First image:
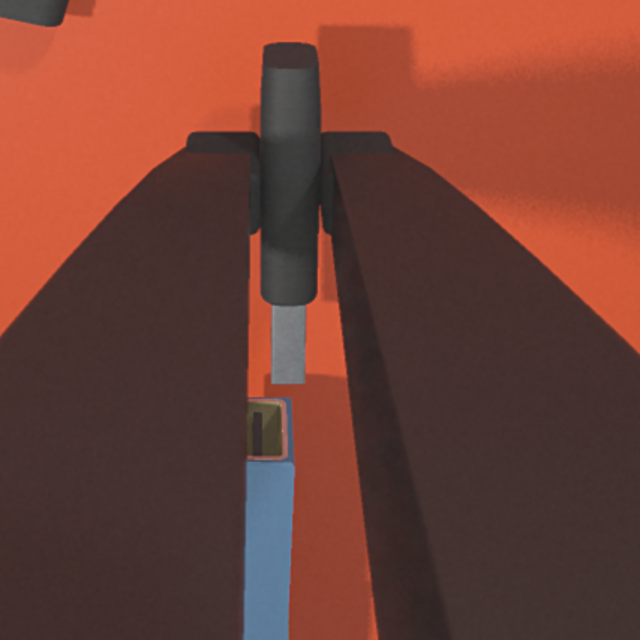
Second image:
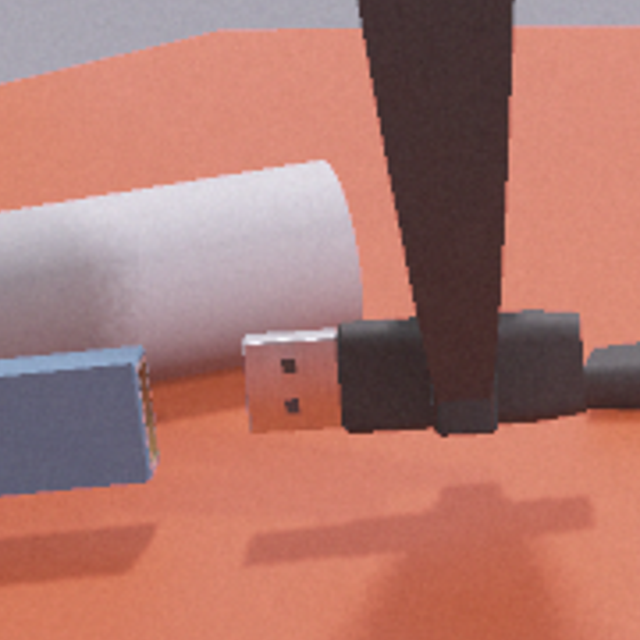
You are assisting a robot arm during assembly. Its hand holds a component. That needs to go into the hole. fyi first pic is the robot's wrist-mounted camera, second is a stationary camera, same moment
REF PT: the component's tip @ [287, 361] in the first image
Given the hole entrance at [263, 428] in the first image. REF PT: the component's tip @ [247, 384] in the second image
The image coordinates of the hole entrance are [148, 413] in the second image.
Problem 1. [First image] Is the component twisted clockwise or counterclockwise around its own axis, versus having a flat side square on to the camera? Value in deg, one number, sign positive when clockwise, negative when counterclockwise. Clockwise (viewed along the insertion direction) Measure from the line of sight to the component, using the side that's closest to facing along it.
-2

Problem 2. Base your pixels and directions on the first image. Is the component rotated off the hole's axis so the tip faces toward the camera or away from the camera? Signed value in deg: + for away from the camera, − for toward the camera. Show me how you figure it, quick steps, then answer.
Tip at [287, 361]
30 mm back along its center line: [289, 153]
If it were straight, that would be at [294, 157]
The difference has a component of 3.9 px away from the camera
At about 3.07 px/mm, that's 3.9 / 3.07 = 1.3 mm
Its tail end leans asin(1.3 / 30) = 2° that way, so its tip points toward the camera
Answer: -2

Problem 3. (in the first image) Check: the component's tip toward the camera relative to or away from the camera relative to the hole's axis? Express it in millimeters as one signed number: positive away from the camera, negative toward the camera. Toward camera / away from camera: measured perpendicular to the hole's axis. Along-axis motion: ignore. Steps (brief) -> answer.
The first image: tip at [287, 361], hole at [263, 428]
The second image: tip at [247, 384], hole at [148, 413]
Let g be the gap along the axis, d the offset away from the first image's camera, and s the offset to the right in the first image
s ≈ 2.9 mm
In the first image it looks 8.9 mm out along the axis: 0.8 g + 0.6 d - 0.01 s = 8.9
In the second image it looks -2.4 mm across the axis (down is positive): 0.97 d + 0.24 s = -2.4
Solving: g = 13.6 mm, d = -3.2 mm
Answer: -3.2

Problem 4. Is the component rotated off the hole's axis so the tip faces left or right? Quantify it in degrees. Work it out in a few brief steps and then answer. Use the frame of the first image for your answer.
Tip at [287, 361]
30 mm back along its center line: [289, 153]
If it were straight, that would be at [294, 157]
The difference has a component of 5.3 px left
At about 8.03 px/mm, that's 5.3 / 8.03 = 0.7 mm
Its tail end leans asin(0.7 / 30) = 1° that way, so its tip points right
Answer: 1° right
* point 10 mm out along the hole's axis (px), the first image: [265, 369]
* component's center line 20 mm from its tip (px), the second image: [404, 374]
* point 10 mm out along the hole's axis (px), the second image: [225, 405]
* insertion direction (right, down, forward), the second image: [-0.99, 0.10, 0.03]
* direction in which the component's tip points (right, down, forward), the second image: [-1.00, 0.06, 0.00]
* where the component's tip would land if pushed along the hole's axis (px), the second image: [141, 394]
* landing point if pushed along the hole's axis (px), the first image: [284, 442]
